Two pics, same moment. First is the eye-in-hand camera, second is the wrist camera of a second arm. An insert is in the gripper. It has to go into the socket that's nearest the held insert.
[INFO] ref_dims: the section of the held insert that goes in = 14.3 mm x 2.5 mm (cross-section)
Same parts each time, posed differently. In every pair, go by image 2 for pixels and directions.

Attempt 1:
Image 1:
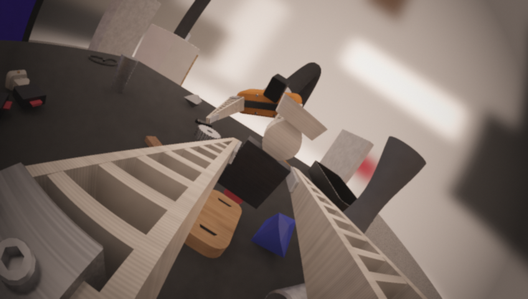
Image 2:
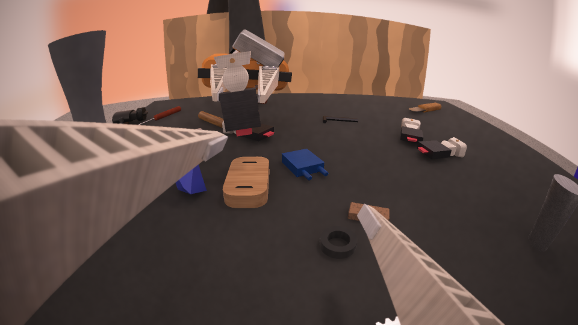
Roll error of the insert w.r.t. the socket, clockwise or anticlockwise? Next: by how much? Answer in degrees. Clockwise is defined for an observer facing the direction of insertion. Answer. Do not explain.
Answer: 5 degrees anticlockwise
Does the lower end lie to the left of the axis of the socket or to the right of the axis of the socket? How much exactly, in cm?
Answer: 0.29 cm left
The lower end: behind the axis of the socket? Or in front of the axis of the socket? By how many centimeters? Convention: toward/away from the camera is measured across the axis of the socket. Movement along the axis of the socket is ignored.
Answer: 0.49 cm in front
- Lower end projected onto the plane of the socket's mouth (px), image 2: (246, 164)
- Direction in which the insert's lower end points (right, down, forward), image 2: [0.09, 0.89, 0.45]

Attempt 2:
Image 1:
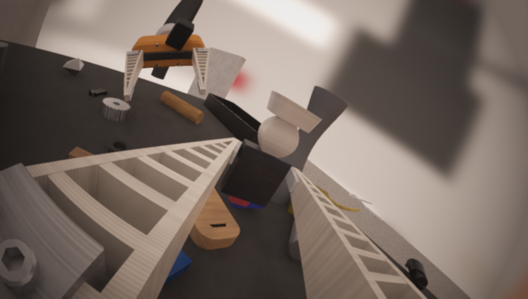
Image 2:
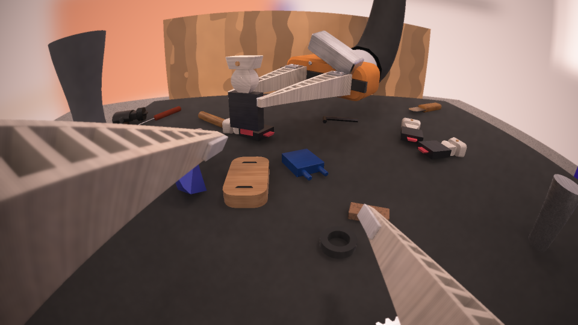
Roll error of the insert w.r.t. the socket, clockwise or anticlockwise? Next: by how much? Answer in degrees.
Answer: 27 degrees clockwise
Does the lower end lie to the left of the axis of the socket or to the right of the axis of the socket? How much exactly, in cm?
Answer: 0.04 cm left
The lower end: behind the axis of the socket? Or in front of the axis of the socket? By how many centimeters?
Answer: 0.44 cm behind
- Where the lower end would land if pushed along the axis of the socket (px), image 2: (248, 160)
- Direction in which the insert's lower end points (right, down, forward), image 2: [-0.02, 0.88, 0.47]

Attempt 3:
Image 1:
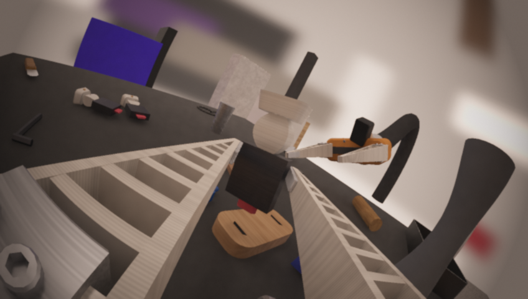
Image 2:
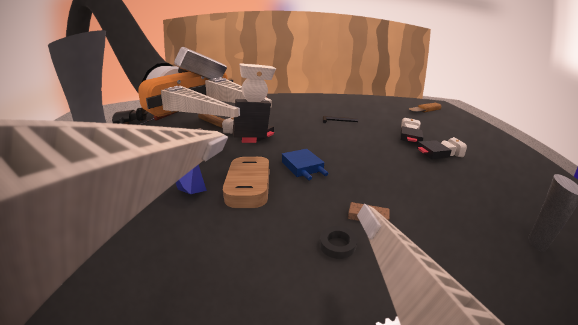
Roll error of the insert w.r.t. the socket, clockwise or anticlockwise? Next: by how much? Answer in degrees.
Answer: 17 degrees anticlockwise
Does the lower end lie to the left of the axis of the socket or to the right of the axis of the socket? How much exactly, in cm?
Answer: 0.05 cm right
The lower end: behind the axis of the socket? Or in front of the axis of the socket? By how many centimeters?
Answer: 0.53 cm behind
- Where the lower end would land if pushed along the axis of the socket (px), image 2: (249, 159)
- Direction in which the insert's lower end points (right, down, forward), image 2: [-0.16, 0.88, 0.45]

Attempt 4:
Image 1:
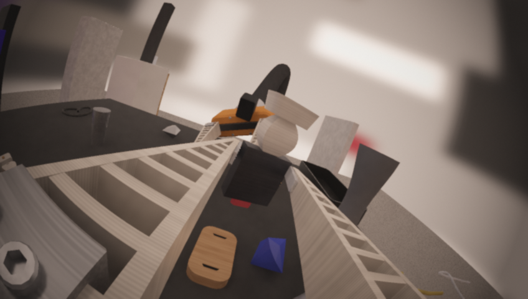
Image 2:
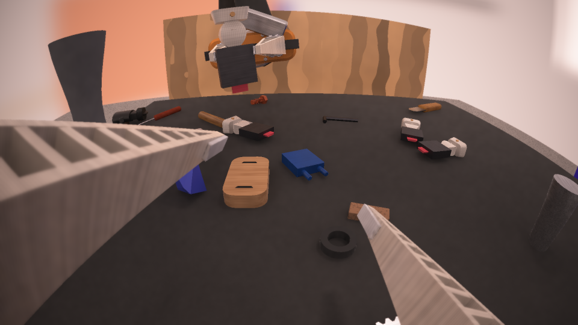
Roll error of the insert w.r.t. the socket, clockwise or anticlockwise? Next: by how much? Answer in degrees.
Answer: 22 degrees anticlockwise
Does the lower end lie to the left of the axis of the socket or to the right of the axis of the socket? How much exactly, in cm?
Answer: 0.47 cm left
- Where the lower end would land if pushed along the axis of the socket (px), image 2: (244, 162)
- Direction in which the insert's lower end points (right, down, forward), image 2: [0.09, 0.88, 0.47]

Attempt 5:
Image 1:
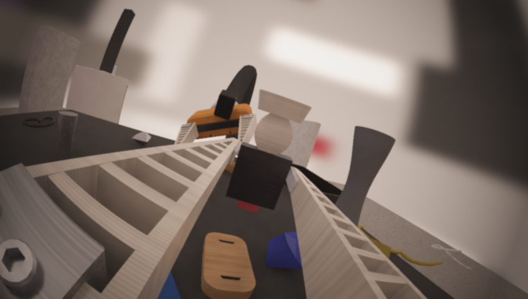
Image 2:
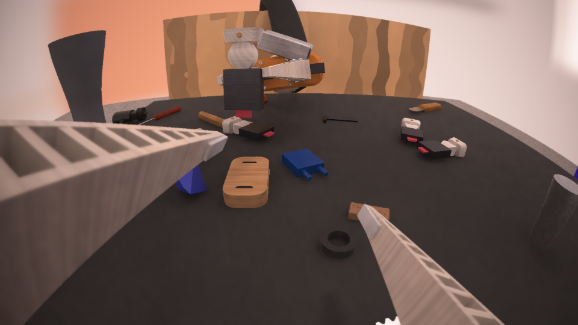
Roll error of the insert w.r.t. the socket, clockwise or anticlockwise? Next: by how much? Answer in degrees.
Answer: 11 degrees clockwise
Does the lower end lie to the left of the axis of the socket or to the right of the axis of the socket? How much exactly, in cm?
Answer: 0.22 cm left
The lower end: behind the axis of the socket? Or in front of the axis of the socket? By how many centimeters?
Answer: 1.52 cm in front
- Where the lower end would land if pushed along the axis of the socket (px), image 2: (247, 170)
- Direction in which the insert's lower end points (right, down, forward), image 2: [-0.02, 0.92, 0.39]
